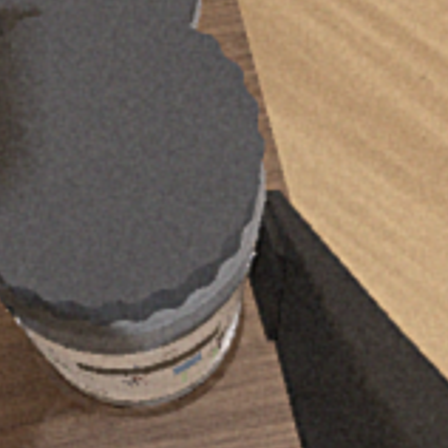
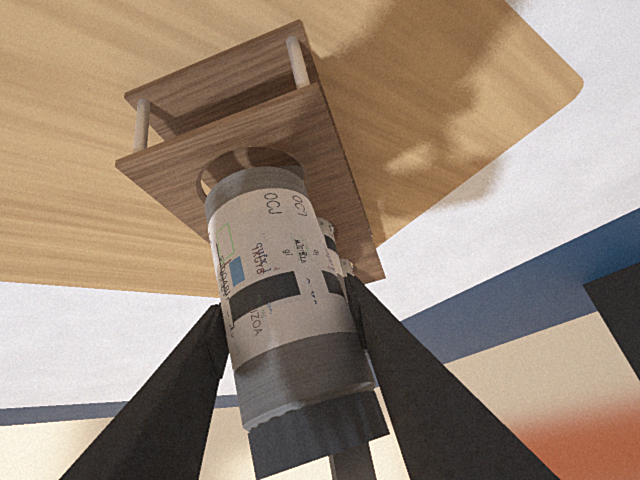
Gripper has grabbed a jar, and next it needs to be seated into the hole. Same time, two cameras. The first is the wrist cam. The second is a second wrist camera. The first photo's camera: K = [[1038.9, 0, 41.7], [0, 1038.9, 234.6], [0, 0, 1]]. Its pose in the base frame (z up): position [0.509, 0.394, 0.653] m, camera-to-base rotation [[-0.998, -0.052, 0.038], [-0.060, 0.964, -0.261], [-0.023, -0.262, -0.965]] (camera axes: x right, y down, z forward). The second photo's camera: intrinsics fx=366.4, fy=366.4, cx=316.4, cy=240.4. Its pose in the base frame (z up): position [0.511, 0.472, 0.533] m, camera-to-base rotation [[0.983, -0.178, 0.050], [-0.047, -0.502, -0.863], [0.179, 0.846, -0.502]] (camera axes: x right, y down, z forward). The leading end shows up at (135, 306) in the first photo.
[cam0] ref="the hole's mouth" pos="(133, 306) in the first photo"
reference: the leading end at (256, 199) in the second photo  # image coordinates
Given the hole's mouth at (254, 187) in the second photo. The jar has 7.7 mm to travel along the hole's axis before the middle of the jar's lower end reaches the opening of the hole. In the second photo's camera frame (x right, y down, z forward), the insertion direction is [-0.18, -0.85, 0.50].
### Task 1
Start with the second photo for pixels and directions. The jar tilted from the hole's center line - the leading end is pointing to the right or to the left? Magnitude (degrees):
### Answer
6° left

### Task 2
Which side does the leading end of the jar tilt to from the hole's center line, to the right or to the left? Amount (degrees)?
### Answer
6° left

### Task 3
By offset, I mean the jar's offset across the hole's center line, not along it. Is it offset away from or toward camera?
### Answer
Toward

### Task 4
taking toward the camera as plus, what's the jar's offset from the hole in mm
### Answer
+1.6 mm
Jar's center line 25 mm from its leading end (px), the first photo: (129, 279)
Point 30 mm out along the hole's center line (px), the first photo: (143, 276)
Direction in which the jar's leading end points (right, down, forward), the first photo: [0.13, 0.27, 0.95]
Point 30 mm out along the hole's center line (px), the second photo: (262, 246)
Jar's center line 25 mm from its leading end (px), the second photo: (269, 249)
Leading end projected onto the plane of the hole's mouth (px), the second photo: (254, 185)
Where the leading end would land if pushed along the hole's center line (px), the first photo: (133, 313)
